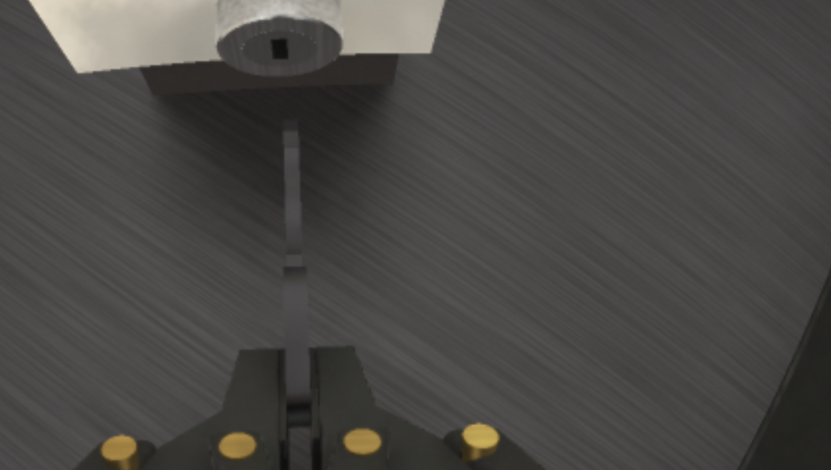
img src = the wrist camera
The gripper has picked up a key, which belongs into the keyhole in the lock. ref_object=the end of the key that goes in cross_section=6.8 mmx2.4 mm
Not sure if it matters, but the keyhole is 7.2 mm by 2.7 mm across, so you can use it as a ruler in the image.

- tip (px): (290, 122)
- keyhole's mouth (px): (279, 49)
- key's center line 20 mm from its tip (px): (293, 238)
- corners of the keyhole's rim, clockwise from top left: (270, 39), (286, 38), (288, 58), (273, 59)
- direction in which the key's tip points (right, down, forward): [-0.03, -1.00, 0.08]
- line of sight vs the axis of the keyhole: 60°
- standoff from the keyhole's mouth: 14.1 mm
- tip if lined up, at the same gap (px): (281, 122)
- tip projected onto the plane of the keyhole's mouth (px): (288, 48)
